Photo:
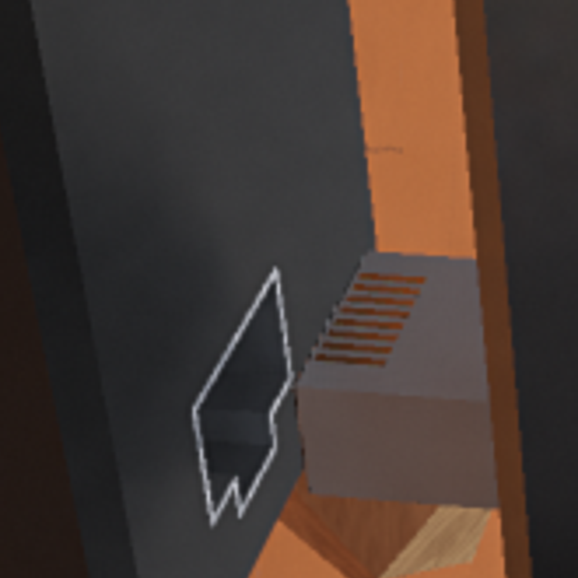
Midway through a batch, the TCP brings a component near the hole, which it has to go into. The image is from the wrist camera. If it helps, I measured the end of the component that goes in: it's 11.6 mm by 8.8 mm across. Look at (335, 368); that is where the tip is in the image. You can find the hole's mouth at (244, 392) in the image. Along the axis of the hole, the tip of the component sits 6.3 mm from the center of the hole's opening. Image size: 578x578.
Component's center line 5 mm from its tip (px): (431, 376)
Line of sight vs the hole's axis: 70°
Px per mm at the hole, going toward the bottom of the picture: 19.2
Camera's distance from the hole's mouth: 13.4 cm
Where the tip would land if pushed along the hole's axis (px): (215, 359)
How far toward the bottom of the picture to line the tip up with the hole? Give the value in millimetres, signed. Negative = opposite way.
1.6
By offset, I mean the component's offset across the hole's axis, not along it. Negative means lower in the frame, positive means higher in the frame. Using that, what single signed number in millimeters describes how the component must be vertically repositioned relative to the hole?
-1.6 mm
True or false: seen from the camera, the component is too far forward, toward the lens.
True
